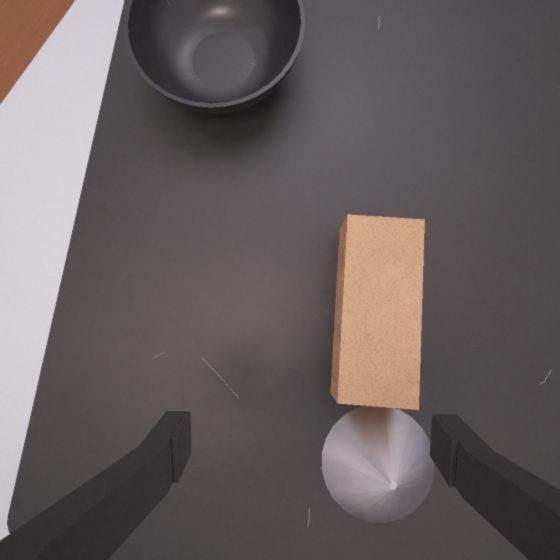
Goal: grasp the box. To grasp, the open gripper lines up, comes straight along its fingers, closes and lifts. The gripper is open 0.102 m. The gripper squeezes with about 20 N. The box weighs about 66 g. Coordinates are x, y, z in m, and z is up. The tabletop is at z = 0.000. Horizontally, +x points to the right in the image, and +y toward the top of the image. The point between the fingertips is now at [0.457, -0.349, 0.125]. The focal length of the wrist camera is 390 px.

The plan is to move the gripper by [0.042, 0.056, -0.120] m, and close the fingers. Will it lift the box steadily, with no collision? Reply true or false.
true

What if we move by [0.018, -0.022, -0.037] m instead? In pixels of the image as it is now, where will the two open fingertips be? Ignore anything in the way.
[241, 457] and [440, 459]

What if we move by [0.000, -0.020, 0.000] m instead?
[190, 480] and [432, 484]

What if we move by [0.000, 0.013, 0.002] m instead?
[190, 402] and [430, 405]

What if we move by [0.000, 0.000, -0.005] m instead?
[194, 428] and [426, 431]

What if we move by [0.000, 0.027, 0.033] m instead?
[170, 376] and [460, 379]

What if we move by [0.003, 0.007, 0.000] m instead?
[199, 414] and [437, 417]

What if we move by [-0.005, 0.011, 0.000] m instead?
[179, 405] and [416, 407]

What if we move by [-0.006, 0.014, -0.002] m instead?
[179, 396] and [412, 399]
